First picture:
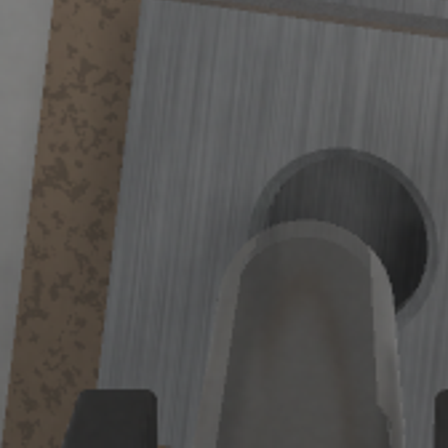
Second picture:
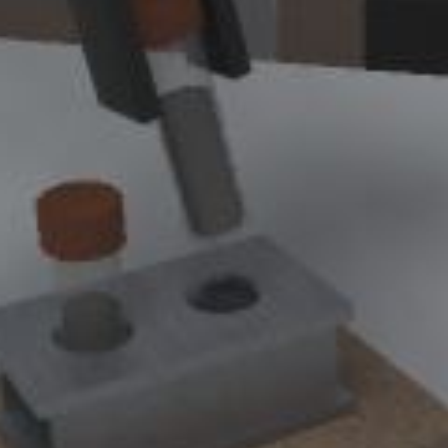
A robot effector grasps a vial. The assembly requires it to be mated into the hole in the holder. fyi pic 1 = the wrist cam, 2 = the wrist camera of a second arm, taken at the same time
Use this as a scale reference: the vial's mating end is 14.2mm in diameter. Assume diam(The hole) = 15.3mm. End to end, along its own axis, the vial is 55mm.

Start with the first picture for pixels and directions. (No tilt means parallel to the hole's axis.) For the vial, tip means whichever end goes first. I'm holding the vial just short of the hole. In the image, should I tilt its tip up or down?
Down
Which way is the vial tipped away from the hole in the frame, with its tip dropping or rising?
rising
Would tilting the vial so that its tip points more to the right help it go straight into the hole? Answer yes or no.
yes
